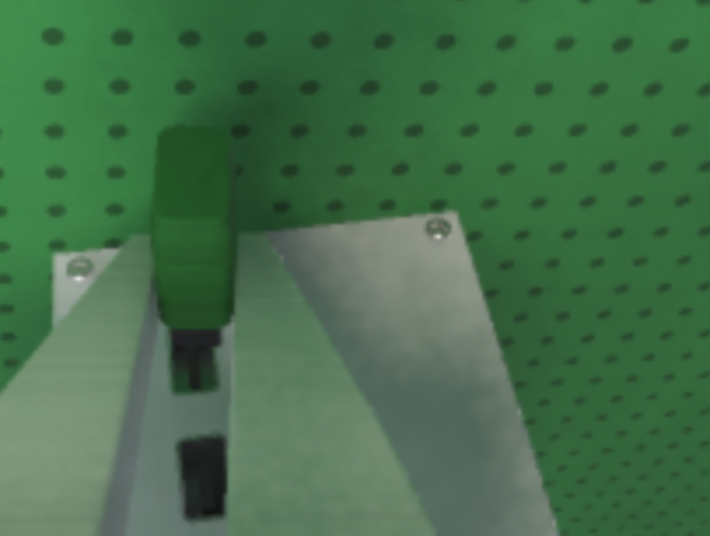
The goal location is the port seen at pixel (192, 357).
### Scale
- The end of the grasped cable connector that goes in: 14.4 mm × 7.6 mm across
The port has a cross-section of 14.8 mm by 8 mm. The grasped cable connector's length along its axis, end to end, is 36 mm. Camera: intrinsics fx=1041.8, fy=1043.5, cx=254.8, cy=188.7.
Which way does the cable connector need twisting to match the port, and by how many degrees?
Counterclockwise, 7°
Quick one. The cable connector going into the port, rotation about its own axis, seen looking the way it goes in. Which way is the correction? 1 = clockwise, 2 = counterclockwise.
2
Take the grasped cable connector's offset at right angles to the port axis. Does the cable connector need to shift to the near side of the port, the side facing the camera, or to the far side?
far
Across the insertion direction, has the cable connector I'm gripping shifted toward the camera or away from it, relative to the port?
It has shifted toward the camera.
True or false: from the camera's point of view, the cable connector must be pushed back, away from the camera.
True
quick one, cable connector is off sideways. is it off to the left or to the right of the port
to the right
